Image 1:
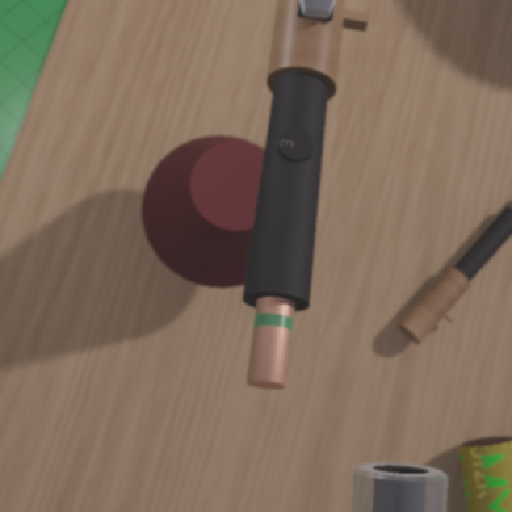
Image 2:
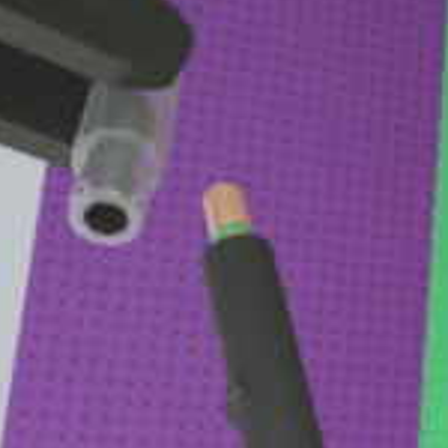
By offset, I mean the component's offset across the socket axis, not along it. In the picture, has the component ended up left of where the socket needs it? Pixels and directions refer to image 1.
Yes
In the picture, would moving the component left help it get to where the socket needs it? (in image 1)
No
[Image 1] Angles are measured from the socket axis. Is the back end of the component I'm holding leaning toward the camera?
No.
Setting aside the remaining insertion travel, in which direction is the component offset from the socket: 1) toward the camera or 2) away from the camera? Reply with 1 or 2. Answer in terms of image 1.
2
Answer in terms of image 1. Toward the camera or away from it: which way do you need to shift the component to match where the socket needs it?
Toward
